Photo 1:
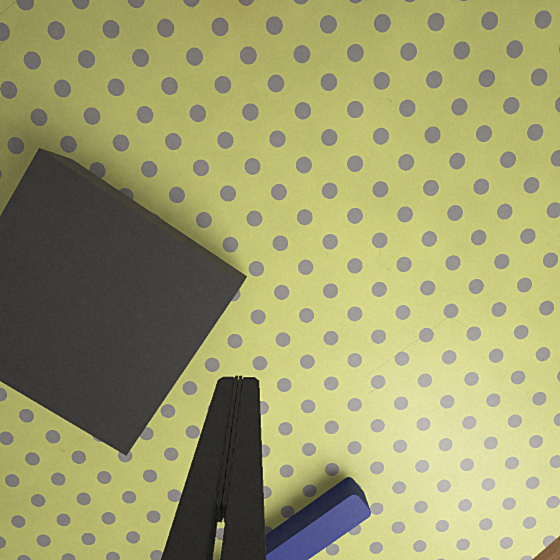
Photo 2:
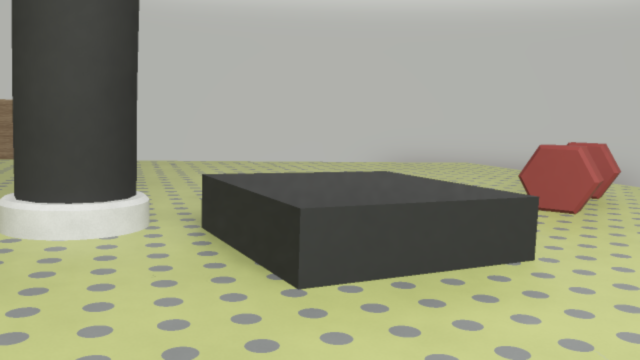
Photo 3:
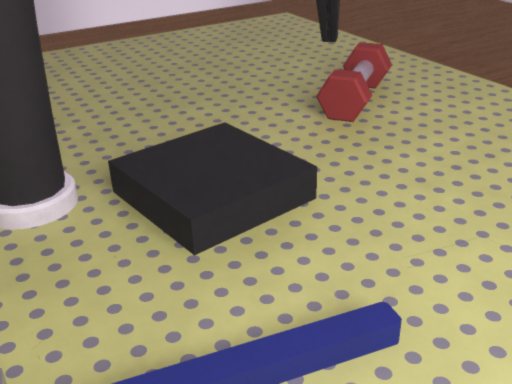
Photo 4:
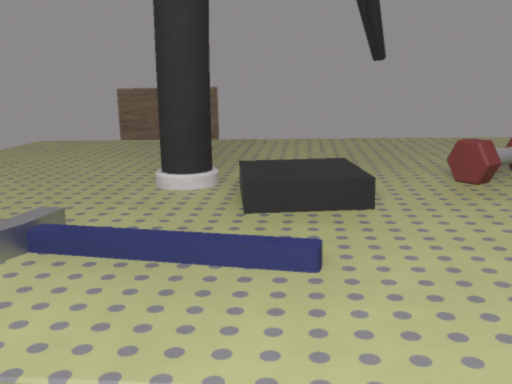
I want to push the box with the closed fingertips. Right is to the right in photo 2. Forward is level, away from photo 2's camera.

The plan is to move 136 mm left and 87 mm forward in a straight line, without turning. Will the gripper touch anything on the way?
No
